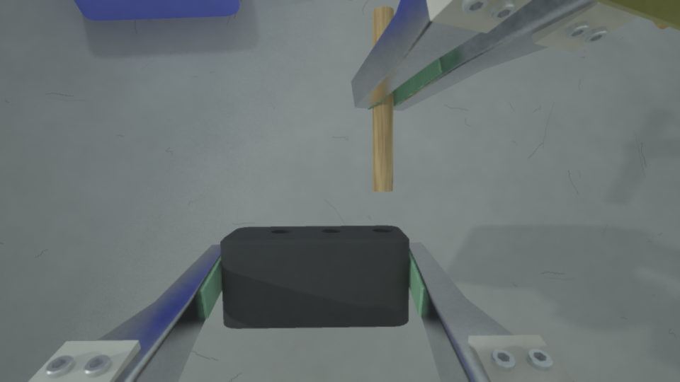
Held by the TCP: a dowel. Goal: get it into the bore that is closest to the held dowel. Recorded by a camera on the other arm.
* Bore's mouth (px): (382, 230)
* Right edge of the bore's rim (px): (392, 230)
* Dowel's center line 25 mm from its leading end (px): (382, 127)
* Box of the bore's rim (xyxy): [372, 228, 392, 232]
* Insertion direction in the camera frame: [0.01, 1.00, 0.09]
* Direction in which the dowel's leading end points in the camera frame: [0.01, 1.00, 0.09]
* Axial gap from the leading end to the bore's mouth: 15.8 mm
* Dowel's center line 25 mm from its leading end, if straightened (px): (382, 127)
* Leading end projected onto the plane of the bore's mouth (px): (382, 230)
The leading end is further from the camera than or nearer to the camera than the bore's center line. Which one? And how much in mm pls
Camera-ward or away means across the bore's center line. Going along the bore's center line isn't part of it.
0.0 mm
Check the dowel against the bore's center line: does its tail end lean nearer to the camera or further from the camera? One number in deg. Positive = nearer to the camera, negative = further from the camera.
0.0
